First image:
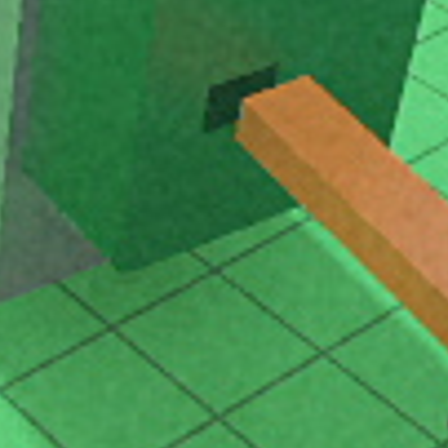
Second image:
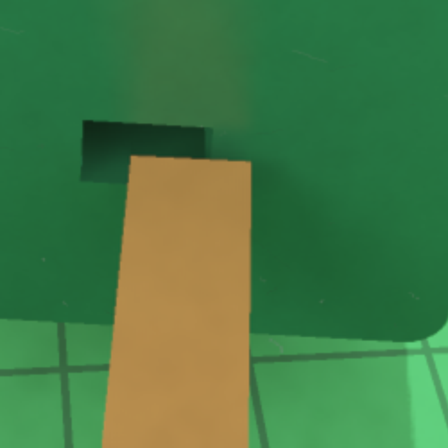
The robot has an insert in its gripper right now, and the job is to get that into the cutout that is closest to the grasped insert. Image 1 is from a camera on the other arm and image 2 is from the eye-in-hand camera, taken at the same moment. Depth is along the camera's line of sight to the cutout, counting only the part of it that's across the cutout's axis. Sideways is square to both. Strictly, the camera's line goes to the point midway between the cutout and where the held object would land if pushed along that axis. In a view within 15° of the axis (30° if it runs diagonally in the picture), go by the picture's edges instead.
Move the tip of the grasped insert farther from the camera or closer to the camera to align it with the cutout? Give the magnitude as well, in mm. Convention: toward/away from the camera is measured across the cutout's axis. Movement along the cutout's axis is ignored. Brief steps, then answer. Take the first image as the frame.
The first image: tip at (271, 107), cutout at (239, 99)
The second image: tip at (190, 185), cutout at (145, 155)
Let g be the gap along the axis, d the offset away from the first image's camera, and s the offset downward in the first image
s ≈ -1.8 mm
In the first image it looks 3.7 mm out along the axis: 0.82 g + 0.57 d = 3.7
In the second image it looks 4.0 mm across the axis (right is positive): 0.67 d - 0.74 s = 4.0
Solving: g = 1.7 mm, d = 4.0 mm
Answer: closer, 4.0 mm
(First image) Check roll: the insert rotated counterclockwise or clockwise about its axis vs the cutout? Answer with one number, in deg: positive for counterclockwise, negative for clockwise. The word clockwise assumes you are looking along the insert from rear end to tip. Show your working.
Across its tip, its midline runs from (238, 119) to (303, 95)
Matched to the cutout, that would run from (238, 117) to (303, 97)
So it's rolled about 4° counterclockwise
Answer: 4
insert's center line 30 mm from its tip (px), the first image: (427, 256)
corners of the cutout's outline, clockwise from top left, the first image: (209, 87), (278, 62), (269, 110), (200, 135)
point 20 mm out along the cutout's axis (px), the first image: (346, 189)
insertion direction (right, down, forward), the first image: [-0.49, -0.52, 0.70]
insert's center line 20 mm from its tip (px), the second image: (179, 388)
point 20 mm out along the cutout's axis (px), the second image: (139, 349)
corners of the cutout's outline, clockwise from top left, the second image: (82, 119), (213, 127), (205, 189), (79, 181)
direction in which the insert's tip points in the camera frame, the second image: [0.07, -0.62, 0.78]
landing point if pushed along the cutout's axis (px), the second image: (190, 170)
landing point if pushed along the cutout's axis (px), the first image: (262, 100)
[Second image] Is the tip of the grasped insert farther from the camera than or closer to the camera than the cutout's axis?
farther
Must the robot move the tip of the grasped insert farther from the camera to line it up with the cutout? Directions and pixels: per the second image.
no
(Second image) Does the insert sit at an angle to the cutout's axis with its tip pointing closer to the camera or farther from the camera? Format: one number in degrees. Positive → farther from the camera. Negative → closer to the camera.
-2
